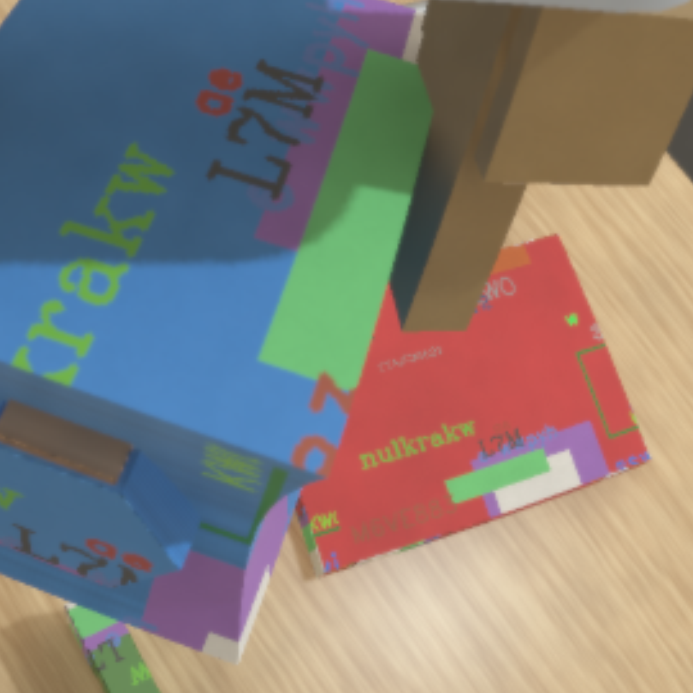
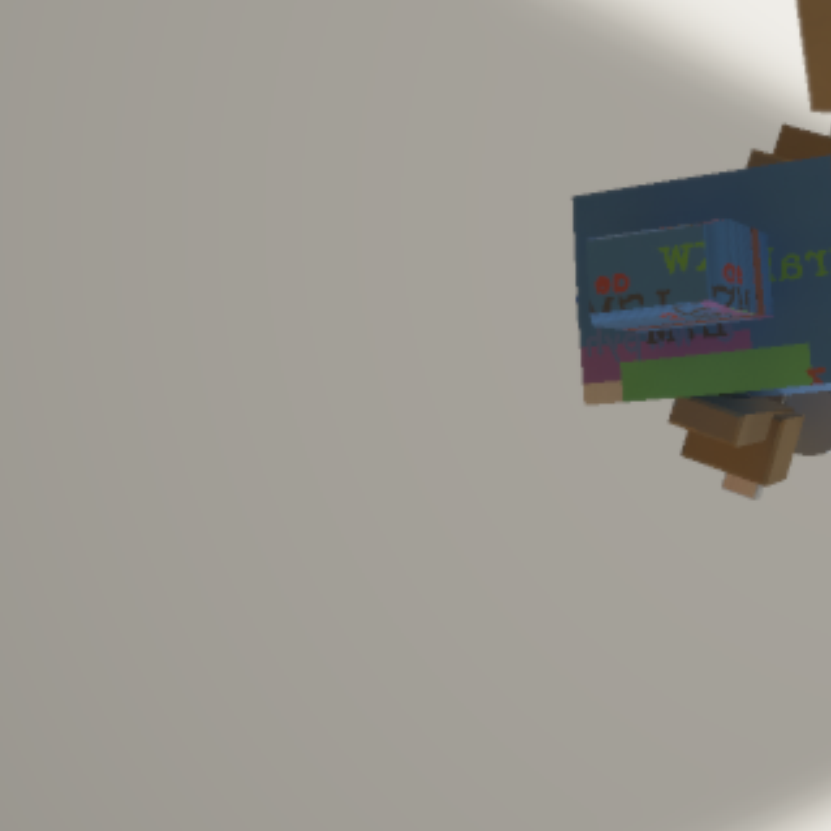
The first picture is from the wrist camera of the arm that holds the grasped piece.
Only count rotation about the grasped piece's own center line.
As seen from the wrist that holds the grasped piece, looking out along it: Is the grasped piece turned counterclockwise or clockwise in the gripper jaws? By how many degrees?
23° clockwise
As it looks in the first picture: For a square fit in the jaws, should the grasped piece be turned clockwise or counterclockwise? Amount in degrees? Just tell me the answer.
23° counterclockwise
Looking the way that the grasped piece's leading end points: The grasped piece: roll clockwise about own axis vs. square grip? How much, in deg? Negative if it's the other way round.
23
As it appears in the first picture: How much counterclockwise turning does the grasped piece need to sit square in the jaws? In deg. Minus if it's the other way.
23
